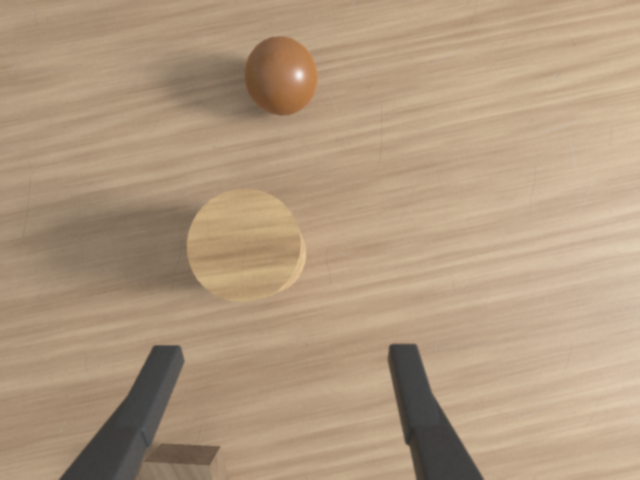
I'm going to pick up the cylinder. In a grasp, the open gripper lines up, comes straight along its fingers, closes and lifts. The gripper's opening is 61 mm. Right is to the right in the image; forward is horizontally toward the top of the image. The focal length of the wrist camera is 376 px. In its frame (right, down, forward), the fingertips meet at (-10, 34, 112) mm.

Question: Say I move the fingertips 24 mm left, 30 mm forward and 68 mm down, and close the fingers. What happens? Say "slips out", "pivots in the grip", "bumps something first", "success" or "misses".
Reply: success

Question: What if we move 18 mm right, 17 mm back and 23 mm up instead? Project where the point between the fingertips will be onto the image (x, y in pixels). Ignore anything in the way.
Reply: (353, 448)

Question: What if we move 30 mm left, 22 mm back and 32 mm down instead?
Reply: (214, 396)

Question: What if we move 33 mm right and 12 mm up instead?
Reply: (404, 361)

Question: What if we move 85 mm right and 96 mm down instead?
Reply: (455, 318)

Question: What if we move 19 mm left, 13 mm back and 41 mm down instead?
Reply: (247, 364)

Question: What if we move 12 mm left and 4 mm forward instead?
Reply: (247, 340)
